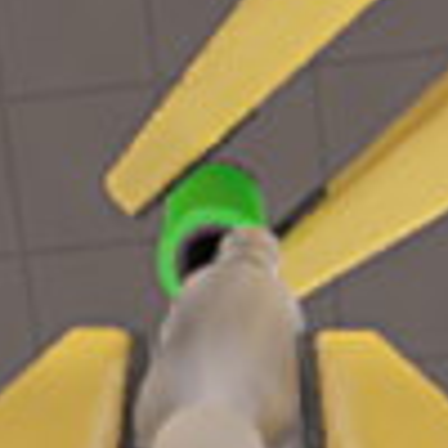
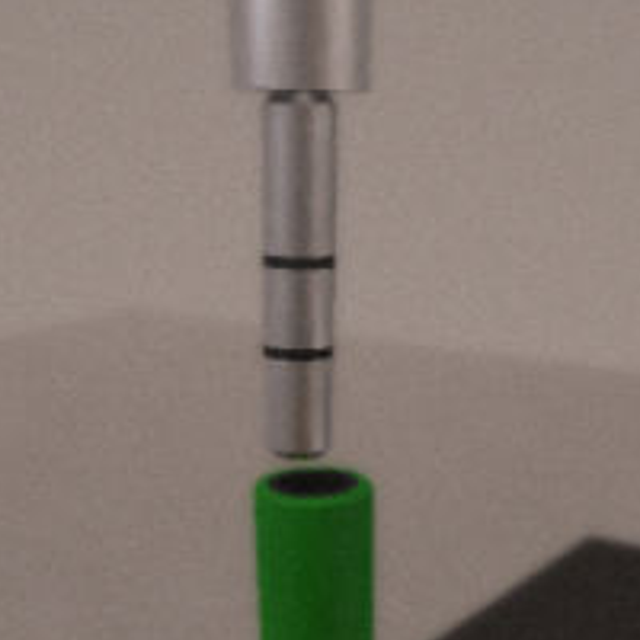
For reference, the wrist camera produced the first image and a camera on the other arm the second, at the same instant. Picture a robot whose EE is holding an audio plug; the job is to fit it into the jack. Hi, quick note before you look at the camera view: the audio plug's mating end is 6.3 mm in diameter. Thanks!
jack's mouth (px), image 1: (214, 262)
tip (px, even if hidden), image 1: (250, 253)
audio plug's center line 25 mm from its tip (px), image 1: (238, 311)
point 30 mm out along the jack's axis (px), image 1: (212, 331)
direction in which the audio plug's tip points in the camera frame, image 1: [0.05, -0.27, 0.96]
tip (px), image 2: (298, 454)
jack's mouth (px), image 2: (312, 482)
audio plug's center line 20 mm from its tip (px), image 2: (299, 222)
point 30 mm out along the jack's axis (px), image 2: (304, 142)
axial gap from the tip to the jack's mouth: 4.0 mm
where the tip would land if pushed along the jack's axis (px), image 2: (299, 496)
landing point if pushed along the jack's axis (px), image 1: (250, 245)
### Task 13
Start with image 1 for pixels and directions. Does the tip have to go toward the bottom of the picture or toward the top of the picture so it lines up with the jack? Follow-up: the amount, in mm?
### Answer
1.9 mm down
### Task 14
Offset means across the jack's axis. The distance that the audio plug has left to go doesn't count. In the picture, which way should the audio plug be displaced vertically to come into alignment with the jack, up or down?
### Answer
Down
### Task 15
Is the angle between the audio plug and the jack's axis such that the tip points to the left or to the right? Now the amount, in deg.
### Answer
3.4° right
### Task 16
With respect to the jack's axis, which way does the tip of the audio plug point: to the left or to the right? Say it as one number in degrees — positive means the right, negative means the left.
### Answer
3.4
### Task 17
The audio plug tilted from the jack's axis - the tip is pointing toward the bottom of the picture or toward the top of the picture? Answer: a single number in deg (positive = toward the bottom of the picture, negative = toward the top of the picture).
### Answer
-0.6
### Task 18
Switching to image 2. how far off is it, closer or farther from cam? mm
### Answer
closer, 4.1 mm
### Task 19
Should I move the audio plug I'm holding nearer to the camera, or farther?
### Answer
I should move it farther.
